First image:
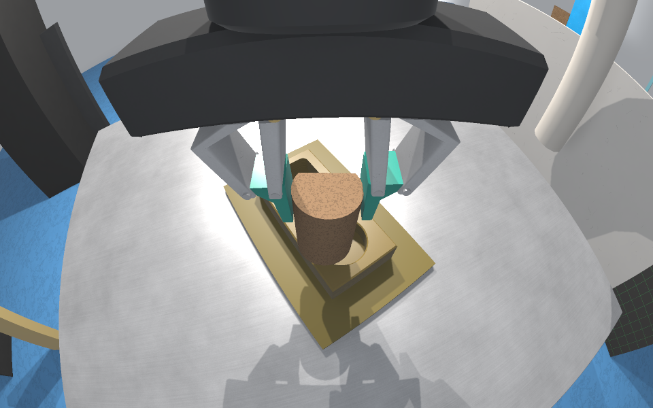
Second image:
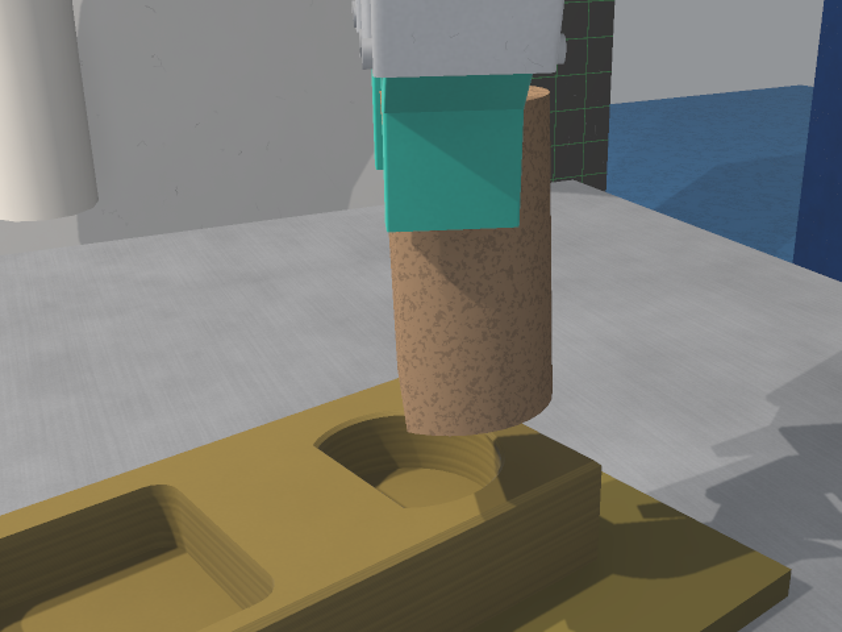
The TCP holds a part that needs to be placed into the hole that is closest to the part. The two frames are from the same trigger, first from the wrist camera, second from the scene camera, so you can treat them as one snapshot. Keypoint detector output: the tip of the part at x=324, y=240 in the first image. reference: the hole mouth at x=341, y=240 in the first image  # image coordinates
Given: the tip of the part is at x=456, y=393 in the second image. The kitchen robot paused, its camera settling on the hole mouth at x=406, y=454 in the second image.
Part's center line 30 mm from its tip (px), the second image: x=450, y=260
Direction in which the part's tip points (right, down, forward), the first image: [-0.03, 0.58, 0.81]
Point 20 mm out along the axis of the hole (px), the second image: x=403, y=377
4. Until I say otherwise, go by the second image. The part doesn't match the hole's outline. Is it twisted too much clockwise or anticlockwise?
clockwise
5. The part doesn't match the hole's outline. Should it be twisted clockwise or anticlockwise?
anticlockwise
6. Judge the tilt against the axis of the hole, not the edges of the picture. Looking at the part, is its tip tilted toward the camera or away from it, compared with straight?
toward
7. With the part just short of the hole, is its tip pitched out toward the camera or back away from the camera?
Out toward the camera
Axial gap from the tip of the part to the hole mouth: 22.0 mm
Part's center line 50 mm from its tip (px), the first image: x=326, y=202
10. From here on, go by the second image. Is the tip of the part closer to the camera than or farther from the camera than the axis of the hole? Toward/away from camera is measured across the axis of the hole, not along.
Closer
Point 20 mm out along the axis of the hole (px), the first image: x=342, y=229
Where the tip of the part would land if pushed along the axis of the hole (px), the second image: x=457, y=482
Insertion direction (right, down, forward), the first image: [0.01, 0.56, 0.83]
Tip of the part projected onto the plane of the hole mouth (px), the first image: x=324, y=252
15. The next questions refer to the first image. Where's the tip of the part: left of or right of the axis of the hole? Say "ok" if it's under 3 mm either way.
Left
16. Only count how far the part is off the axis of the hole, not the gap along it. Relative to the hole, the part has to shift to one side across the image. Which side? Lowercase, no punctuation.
right
